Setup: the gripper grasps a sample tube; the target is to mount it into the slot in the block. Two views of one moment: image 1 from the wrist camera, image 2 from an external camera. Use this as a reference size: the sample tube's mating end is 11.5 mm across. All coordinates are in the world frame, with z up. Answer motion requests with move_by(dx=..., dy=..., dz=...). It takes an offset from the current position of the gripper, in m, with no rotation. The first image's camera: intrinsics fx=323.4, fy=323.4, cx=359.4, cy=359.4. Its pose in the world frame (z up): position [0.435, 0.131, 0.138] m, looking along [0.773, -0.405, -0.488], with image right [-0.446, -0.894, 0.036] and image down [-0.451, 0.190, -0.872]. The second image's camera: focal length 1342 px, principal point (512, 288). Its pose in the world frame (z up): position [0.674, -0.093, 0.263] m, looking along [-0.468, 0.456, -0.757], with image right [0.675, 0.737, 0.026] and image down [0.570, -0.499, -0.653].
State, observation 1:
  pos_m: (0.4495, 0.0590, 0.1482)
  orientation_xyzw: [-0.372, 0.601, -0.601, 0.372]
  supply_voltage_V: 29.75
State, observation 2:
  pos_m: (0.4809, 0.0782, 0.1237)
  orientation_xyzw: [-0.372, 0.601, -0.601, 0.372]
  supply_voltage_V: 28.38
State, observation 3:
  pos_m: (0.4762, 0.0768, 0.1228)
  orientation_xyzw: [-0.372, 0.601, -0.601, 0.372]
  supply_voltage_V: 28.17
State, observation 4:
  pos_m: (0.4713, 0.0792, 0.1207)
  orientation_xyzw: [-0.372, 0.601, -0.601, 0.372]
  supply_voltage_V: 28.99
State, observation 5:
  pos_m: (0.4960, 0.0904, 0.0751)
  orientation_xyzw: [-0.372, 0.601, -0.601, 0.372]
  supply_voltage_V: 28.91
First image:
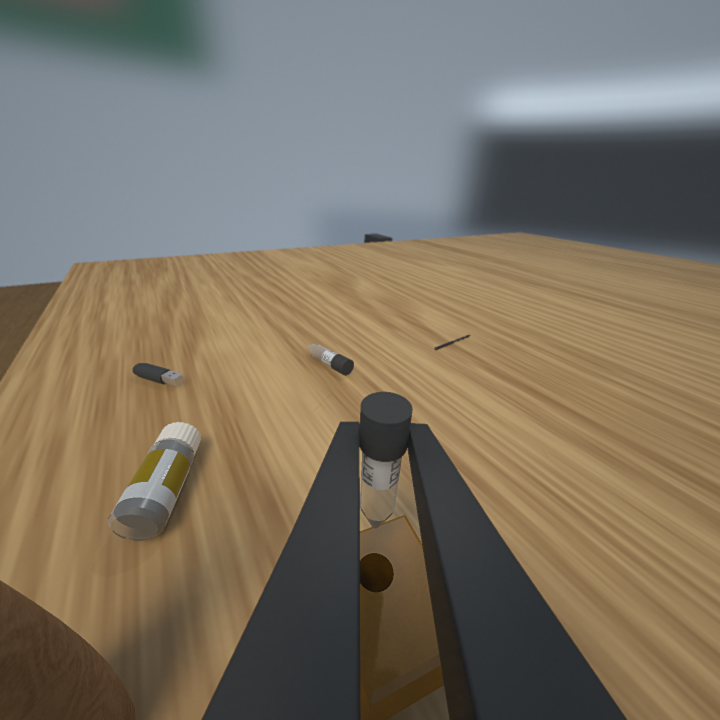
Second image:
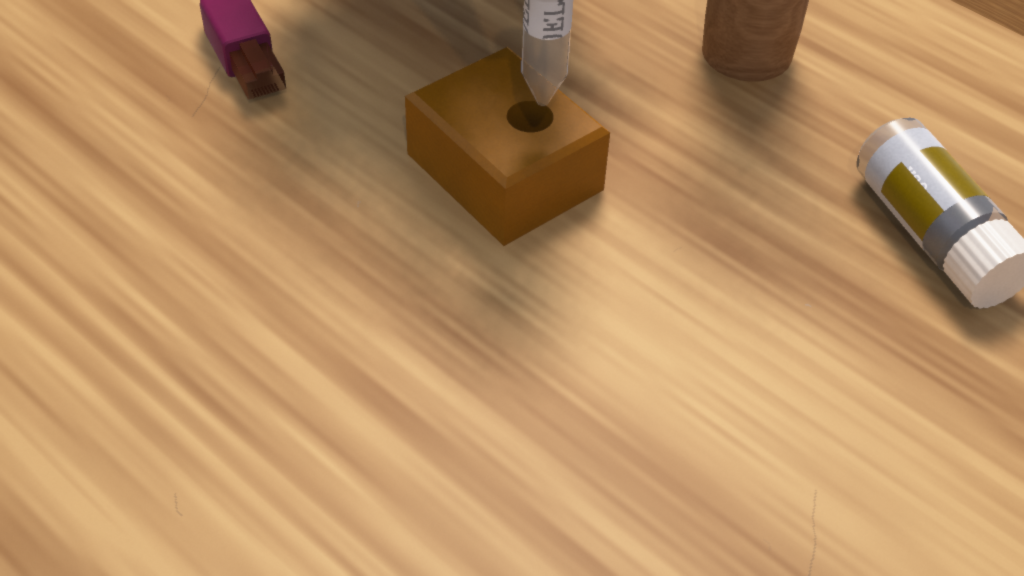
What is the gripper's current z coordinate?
0.0751 m
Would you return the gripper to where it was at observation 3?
move_by(dx=-0.0198, dy=-0.0136, dz=0.0477)
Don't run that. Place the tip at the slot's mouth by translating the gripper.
move_by(dx=-0.0080, dy=0.0036, dz=-0.0124)
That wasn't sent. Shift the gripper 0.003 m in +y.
move_by(dx=0.0000, dy=0.0030, dz=0.0000)
